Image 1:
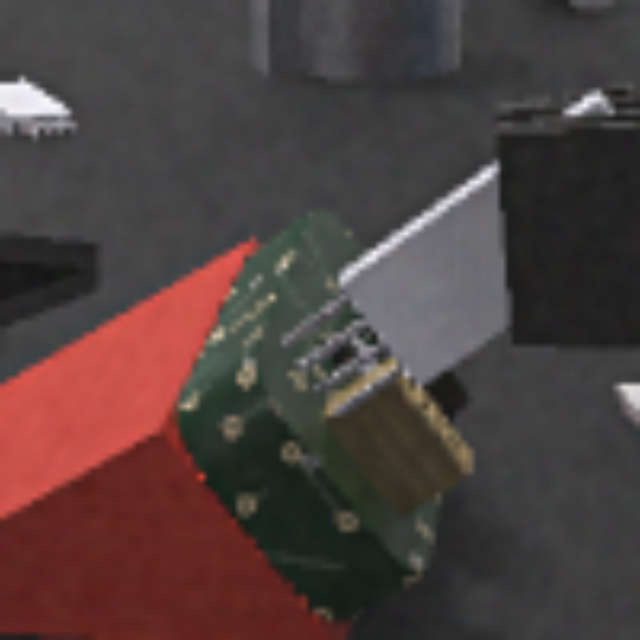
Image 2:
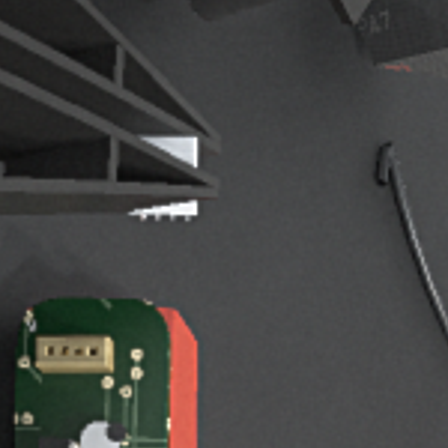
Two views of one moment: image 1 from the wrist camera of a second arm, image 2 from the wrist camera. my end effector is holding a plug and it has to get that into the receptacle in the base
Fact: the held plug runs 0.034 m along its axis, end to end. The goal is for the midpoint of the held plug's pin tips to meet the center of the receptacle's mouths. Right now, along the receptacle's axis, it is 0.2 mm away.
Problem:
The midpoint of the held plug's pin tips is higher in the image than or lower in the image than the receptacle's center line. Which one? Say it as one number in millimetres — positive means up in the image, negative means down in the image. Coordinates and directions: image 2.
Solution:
23.5

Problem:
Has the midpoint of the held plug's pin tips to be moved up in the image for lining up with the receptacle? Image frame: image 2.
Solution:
No
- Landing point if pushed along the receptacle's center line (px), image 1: [307, 381]
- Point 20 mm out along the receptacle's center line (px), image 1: [604, 301]
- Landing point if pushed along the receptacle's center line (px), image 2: [165, 218]
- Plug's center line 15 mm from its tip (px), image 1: [449, 281]
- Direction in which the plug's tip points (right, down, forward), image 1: [-0.77, 0.54, 0.34]
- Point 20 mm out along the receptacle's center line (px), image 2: [51, 330]

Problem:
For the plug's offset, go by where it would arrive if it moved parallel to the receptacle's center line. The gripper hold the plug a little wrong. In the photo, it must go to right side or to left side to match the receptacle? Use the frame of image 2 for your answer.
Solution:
Left side

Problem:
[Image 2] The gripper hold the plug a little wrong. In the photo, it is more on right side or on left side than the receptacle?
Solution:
Right side

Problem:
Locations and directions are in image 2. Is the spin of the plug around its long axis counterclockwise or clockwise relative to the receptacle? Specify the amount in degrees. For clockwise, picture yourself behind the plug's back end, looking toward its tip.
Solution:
0.0 deg
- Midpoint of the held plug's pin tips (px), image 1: [309, 379]
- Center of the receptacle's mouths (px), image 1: [433, 414]
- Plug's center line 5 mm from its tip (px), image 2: [164, 209]
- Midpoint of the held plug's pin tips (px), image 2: [165, 217]
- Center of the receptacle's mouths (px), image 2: [71, 350]
